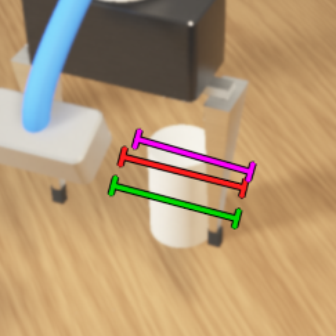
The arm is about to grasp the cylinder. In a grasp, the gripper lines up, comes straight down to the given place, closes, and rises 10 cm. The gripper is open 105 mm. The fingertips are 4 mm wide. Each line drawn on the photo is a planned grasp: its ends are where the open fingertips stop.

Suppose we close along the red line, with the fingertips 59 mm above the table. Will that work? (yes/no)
yes
